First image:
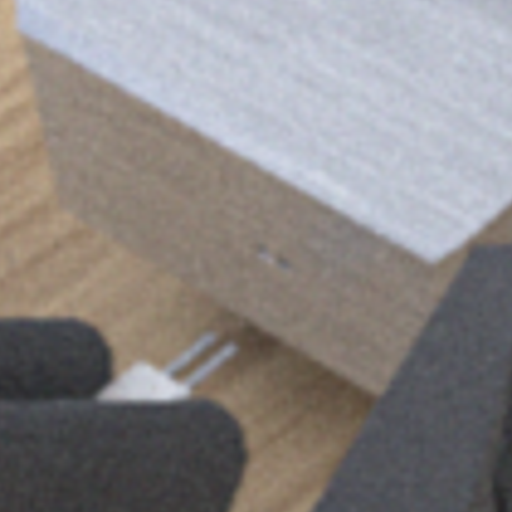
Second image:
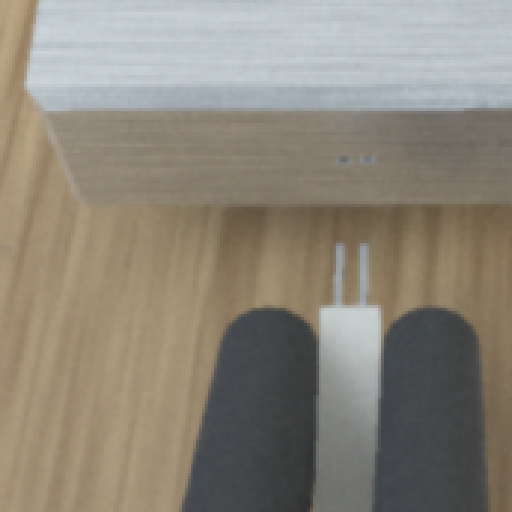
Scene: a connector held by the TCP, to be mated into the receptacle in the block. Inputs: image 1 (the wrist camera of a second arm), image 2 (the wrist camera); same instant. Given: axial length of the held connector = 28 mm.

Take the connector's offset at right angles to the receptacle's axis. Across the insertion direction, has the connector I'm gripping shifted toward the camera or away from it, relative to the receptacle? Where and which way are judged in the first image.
It has shifted away from the camera.
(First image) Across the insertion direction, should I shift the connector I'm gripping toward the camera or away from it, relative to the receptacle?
I should shift it toward the camera.
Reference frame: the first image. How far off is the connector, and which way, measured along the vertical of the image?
3.2 mm toward the bottom
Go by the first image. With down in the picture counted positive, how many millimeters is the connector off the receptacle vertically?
3.2 mm
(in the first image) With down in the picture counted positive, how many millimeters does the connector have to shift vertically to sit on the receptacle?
-3.2 mm
